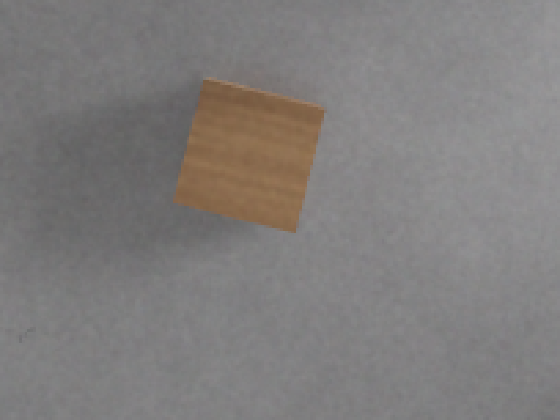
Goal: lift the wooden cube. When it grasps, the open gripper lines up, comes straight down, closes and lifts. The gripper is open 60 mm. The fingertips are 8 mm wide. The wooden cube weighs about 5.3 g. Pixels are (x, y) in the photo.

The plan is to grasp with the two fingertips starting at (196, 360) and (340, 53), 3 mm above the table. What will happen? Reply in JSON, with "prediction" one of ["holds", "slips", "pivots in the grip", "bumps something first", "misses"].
{"prediction": "holds"}
